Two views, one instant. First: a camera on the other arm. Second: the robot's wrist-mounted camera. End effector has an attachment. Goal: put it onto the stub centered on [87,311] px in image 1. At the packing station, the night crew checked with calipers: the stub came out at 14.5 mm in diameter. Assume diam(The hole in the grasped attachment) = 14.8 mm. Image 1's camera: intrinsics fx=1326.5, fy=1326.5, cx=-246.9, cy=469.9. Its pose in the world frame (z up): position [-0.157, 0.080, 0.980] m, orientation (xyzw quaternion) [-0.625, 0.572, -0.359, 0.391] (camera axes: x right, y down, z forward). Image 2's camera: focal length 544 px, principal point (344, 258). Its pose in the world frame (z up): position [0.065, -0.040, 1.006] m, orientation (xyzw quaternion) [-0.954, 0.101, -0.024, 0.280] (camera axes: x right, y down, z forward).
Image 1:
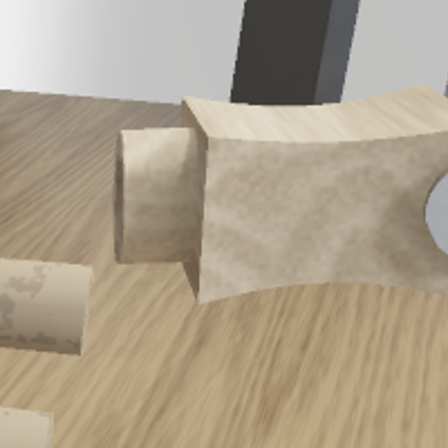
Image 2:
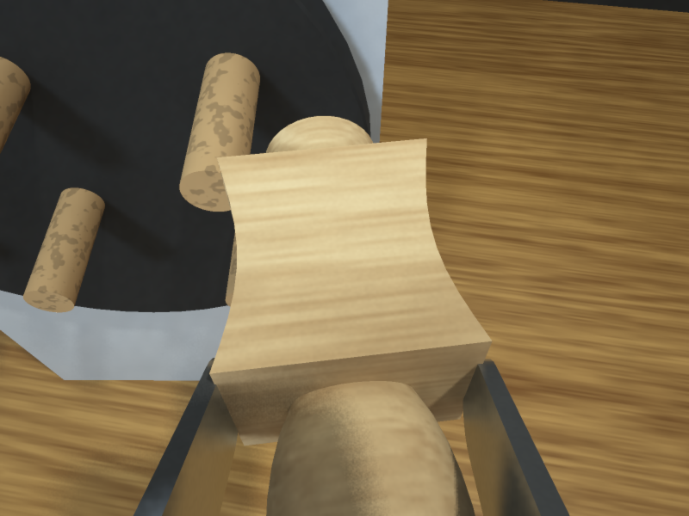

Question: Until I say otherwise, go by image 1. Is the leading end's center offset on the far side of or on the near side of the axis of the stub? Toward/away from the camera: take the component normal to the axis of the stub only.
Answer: Far side
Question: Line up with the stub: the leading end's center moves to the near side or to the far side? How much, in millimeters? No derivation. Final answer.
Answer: Near side, 20.9 mm
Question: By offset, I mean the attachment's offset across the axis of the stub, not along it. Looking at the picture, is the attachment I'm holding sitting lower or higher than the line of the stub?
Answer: higher
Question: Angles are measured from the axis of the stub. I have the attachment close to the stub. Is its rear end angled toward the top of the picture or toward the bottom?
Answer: Top
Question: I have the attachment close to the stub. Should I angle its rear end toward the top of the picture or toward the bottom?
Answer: Bottom
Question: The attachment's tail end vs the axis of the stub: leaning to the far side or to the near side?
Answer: Far side
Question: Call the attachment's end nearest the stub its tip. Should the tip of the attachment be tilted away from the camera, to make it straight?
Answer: Yes
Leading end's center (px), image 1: (117, 198)
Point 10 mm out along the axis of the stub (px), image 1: (151, 317)
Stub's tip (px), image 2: (212, 192)
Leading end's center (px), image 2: (320, 160)
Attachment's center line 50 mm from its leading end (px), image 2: (351, 385)
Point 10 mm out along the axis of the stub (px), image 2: (205, 227)
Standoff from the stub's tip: 1.8 mm
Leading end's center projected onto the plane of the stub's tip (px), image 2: (320, 153)
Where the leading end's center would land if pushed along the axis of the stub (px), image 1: (107, 197)
